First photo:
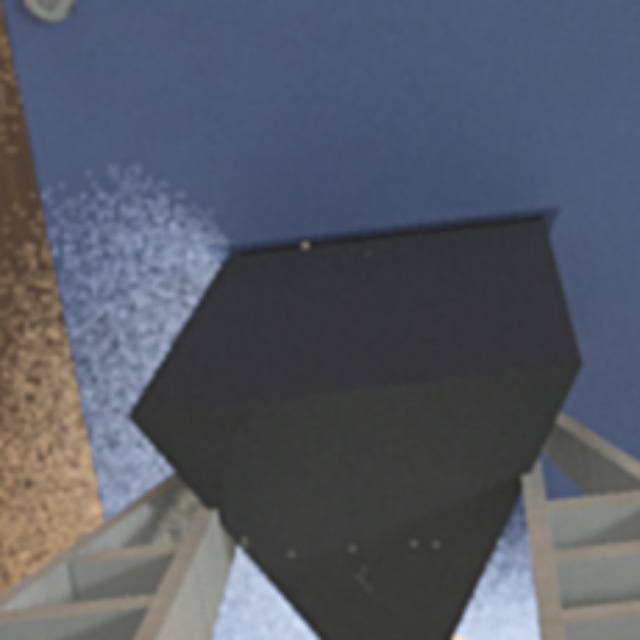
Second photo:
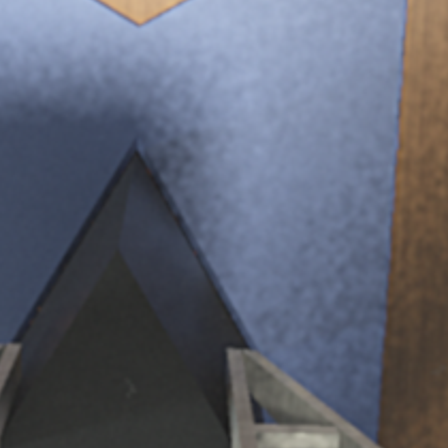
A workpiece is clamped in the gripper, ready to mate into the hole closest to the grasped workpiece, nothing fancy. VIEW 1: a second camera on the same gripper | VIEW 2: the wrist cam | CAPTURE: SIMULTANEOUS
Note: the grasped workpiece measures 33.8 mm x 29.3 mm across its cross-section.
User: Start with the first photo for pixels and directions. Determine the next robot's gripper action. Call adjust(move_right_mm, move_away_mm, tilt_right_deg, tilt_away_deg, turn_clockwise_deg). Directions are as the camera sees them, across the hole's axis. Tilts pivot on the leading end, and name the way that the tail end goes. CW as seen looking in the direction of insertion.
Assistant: adjust(0.0, 0.0, 0, 1, 0)
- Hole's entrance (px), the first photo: (397, 325)
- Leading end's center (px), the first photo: (396, 326)
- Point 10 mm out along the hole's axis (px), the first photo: (392, 359)
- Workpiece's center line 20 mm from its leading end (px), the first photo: (387, 398)
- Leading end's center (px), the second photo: (134, 289)
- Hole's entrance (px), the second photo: (134, 288)
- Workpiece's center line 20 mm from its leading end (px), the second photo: (127, 347)
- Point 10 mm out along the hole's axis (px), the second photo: (131, 314)
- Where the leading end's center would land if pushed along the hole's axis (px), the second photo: (134, 288)
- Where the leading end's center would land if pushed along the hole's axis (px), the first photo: (397, 325)
